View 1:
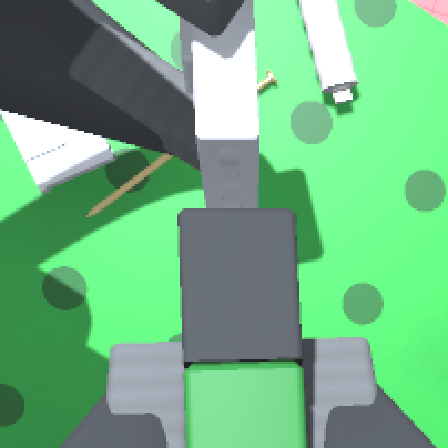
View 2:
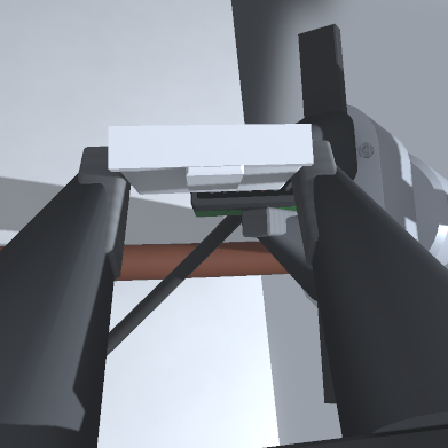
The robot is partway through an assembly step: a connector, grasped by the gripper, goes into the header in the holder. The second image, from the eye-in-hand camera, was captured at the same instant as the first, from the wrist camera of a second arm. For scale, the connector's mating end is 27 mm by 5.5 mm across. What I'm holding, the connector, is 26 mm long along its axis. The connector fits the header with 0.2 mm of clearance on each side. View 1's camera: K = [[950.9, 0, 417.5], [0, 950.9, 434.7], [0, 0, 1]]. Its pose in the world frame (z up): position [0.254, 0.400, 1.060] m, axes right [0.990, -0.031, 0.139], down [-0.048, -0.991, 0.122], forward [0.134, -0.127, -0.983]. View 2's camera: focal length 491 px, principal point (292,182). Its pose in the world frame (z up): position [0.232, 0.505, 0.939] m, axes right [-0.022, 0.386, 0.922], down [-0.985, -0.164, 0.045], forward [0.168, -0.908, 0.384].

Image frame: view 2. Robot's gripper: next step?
Shift the connector 10.5 mm to the right and 1.2 mm toward the top of the picture. Then slide it straight in.

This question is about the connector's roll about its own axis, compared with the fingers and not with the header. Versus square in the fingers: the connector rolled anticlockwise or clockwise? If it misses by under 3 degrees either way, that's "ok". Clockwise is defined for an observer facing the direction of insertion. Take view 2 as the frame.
ok

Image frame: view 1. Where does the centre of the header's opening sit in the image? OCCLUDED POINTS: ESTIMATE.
(239,267)

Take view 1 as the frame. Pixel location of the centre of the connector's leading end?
(231,191)

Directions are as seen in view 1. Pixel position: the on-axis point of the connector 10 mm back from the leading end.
(227,95)

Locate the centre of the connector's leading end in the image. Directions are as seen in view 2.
(210,178)

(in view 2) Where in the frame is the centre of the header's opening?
(260,183)

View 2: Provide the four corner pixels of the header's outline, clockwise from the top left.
(196,172), (320,167), (322,193), (196,199)

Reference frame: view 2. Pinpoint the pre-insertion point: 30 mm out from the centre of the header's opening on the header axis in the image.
(276,151)

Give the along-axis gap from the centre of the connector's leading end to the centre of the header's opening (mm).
11.1

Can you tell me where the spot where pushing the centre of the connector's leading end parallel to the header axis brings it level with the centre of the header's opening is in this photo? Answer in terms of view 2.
(211,187)

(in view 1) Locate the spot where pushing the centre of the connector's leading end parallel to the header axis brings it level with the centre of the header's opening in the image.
(235,298)

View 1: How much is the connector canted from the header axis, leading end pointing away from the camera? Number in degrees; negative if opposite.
+2

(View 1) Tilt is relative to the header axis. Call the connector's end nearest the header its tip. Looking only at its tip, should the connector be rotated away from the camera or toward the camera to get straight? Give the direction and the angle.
Toward the camera, 2°
